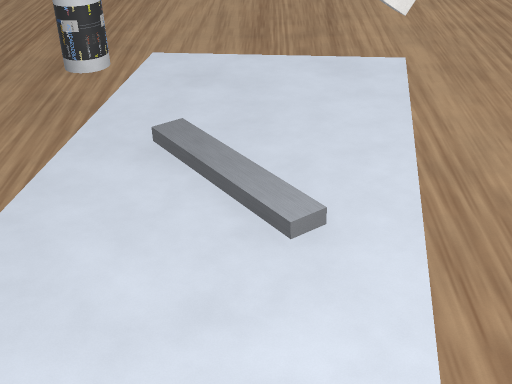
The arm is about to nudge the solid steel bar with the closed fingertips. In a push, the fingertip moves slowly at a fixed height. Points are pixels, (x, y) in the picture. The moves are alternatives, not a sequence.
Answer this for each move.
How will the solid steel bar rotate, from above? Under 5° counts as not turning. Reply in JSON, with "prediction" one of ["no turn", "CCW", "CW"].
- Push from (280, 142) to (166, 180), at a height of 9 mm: {"prediction": "CCW"}
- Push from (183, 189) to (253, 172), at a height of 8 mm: {"prediction": "CCW"}
